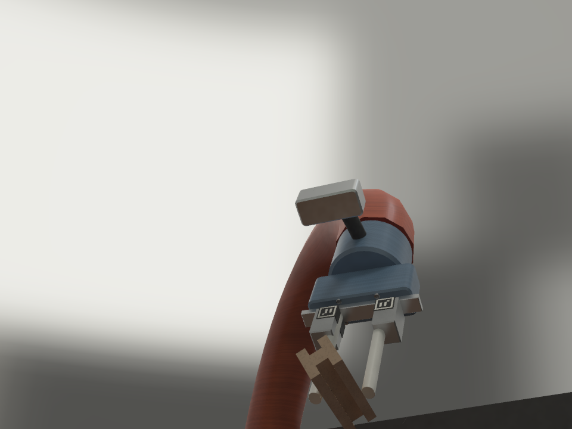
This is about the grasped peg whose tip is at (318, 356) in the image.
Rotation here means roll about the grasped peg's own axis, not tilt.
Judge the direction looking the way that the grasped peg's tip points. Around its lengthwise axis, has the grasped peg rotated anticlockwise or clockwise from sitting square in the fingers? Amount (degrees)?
30.5° clockwise
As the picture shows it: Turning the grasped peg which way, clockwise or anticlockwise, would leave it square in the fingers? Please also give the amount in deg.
30.5° clockwise
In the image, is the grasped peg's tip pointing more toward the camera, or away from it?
Toward
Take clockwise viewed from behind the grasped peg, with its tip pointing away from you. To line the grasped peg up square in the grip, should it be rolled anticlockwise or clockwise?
Anticlockwise
